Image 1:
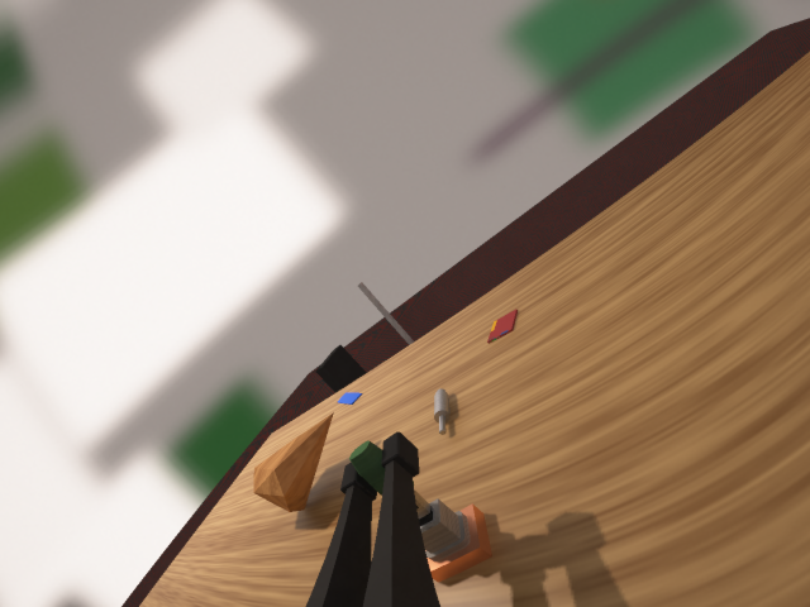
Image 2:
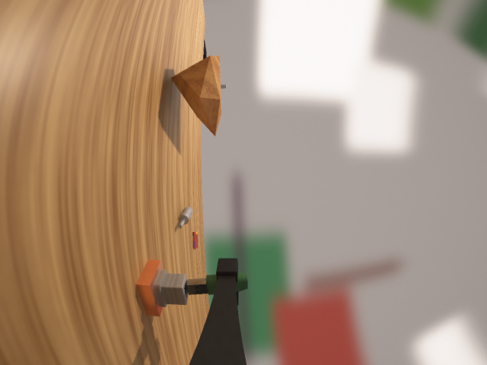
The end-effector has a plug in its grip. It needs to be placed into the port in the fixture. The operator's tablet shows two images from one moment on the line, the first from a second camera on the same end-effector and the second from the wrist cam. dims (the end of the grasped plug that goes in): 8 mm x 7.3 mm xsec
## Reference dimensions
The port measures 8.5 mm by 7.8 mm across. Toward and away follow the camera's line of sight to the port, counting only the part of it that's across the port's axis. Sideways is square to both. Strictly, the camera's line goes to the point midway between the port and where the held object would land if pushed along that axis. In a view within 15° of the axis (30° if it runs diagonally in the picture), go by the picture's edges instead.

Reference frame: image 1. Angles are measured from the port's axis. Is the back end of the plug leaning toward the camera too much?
No
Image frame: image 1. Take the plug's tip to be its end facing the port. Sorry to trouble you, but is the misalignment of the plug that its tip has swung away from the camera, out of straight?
No
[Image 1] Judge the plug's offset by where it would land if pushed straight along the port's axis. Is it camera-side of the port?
No.
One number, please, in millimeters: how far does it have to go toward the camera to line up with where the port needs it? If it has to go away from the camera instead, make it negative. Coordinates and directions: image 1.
+2.5 mm
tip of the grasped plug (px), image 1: (422,512)
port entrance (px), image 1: (423,517)
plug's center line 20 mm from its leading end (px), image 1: (388,479)
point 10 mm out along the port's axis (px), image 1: (406,504)
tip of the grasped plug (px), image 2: (187,286)
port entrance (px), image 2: (186,289)
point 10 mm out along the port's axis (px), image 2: (202,289)
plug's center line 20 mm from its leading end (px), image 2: (220,283)
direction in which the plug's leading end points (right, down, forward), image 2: [-0.98, 0.07, -0.16]
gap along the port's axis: 0.5 mm
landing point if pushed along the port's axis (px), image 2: (186,286)
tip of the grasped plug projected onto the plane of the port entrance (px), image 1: (423,512)
